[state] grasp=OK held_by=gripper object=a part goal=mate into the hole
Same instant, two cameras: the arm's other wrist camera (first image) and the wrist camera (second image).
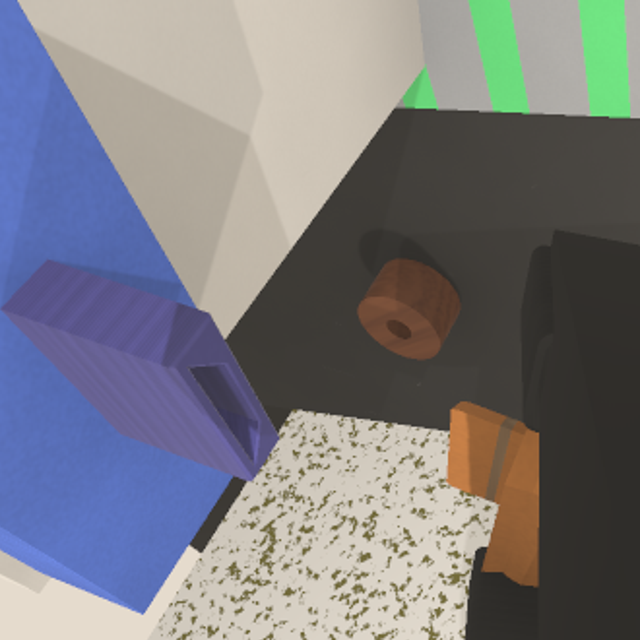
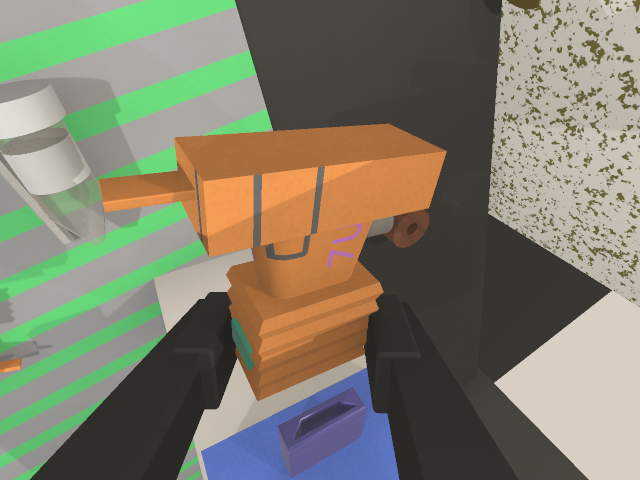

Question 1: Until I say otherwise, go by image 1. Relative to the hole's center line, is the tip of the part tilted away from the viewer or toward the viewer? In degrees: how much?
toward, 7°
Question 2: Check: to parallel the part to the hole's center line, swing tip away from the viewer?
yes
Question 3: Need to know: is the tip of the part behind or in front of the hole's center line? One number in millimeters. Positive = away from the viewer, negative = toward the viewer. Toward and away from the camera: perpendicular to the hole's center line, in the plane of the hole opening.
-5.0
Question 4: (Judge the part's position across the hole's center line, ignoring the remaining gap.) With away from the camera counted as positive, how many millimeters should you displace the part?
5.0 mm
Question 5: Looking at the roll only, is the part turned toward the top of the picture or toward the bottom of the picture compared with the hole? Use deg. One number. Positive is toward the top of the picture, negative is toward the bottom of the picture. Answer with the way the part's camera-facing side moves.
-2
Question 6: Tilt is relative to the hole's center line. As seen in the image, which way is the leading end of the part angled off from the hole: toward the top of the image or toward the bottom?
top
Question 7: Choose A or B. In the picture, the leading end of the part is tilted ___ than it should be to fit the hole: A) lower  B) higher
B
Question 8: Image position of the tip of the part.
(453, 438)
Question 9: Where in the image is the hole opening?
(235, 408)
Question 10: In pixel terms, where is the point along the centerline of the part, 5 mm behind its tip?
(500, 456)
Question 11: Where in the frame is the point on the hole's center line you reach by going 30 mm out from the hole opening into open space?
(486, 496)
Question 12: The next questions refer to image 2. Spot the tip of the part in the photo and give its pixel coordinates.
(296, 366)
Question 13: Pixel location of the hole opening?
(323, 415)
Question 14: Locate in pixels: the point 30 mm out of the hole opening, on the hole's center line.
(325, 350)
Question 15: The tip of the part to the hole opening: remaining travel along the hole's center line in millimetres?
25.9 mm
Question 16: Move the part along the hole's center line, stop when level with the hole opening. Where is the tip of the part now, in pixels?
(298, 420)
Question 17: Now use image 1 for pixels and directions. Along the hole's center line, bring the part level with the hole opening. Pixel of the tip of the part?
(224, 360)
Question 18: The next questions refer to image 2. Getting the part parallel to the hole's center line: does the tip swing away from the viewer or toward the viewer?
away
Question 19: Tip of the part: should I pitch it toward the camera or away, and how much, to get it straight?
Away, 4°
